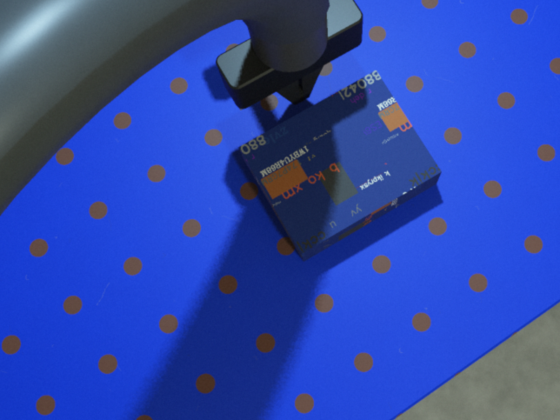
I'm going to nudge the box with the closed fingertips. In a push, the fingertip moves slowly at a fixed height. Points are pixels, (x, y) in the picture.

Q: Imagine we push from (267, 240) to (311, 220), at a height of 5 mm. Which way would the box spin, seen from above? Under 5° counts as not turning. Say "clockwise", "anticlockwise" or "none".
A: anticlockwise
